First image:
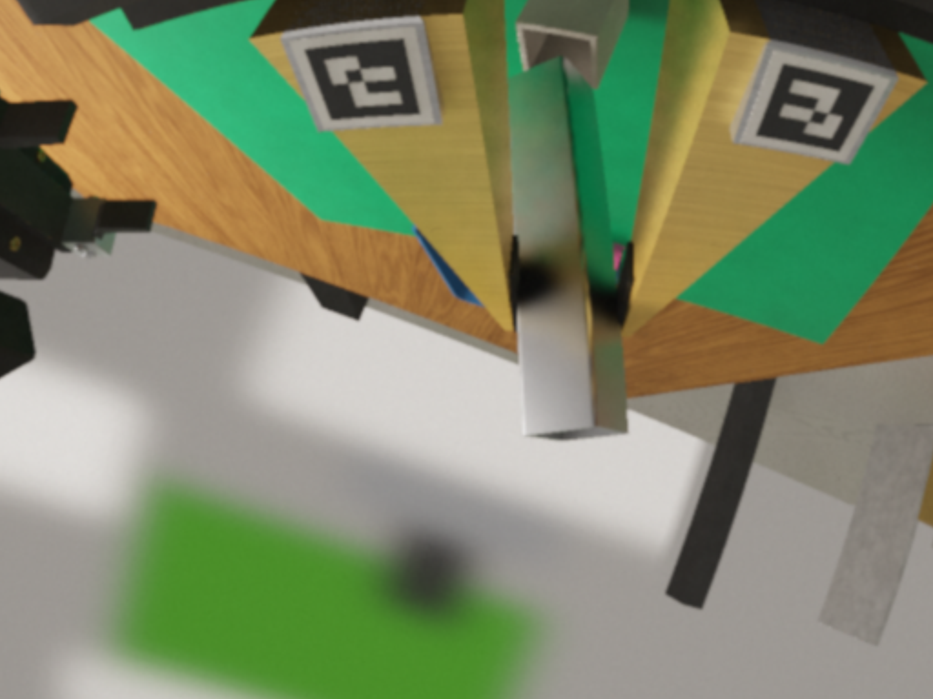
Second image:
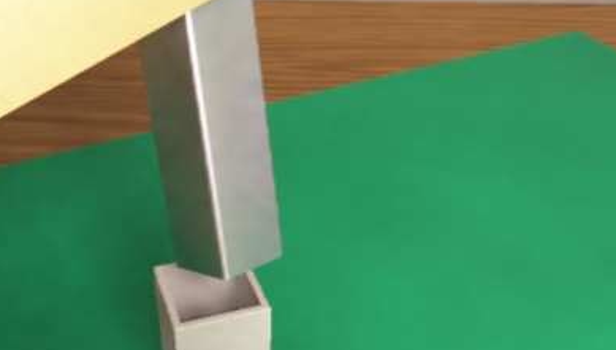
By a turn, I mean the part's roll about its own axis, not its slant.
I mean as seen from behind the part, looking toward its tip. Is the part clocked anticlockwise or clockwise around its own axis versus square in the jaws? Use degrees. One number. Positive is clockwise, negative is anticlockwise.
-30.3
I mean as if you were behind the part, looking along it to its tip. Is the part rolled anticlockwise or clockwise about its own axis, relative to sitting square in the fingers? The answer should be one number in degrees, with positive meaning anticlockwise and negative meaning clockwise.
30.3
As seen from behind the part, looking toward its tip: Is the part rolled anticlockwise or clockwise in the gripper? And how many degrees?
anticlockwise, 30.3°
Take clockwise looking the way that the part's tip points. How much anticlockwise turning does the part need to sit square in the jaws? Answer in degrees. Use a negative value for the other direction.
-30.3
